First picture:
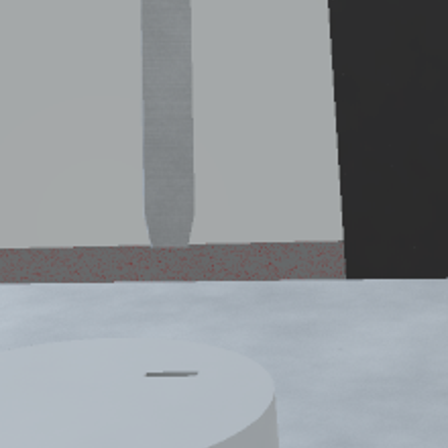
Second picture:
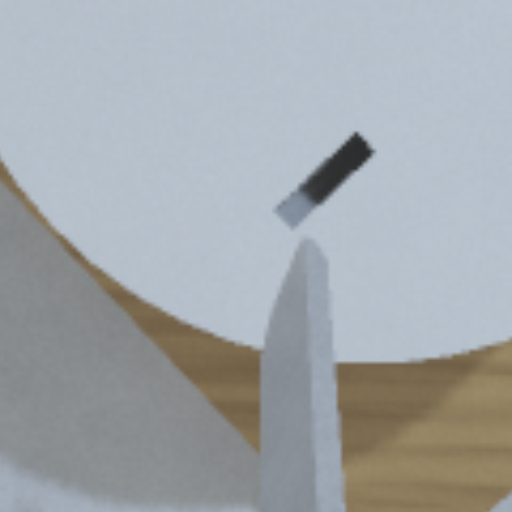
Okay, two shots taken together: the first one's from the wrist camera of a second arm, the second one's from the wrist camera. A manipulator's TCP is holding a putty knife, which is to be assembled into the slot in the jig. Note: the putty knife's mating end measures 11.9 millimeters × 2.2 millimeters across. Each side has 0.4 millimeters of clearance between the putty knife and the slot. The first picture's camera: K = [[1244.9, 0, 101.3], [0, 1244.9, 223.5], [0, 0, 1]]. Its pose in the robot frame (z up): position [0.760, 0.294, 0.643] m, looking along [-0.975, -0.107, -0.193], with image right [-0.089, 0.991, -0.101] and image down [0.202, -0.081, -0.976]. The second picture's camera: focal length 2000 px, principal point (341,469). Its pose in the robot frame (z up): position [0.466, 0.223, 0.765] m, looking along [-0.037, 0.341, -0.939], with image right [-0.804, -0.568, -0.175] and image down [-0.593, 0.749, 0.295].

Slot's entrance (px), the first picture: (171,374)
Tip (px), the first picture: (169,247)
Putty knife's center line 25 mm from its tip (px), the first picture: (167,142)
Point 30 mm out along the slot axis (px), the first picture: (159,251)
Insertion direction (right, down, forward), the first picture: [0.10, 0.98, 0.19]
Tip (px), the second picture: (291,275)
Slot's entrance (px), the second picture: (324,181)
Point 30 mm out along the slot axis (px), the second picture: (266,231)
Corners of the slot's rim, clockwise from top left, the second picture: (273,209), (356,131), (375,152), (292,230)
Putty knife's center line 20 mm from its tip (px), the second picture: (295,370)
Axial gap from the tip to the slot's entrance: 29.8 mm
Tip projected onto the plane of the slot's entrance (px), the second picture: (345,220)
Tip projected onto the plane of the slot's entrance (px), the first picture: (180,367)

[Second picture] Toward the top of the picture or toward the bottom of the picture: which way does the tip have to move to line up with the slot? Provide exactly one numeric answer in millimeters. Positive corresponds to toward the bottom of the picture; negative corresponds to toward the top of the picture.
-4.3

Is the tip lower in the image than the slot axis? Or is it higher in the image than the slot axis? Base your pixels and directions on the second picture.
Lower

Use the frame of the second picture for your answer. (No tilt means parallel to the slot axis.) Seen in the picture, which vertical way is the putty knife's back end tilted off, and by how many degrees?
Down, 12.5°

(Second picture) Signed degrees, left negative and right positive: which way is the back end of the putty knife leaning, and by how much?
+11.8°

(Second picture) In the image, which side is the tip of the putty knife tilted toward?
Left

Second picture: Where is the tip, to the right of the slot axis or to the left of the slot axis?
Right

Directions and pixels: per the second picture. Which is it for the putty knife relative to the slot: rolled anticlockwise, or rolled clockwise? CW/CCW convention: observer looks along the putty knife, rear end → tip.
Anticlockwise

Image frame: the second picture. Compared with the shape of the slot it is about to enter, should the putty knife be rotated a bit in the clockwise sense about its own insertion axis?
Yes
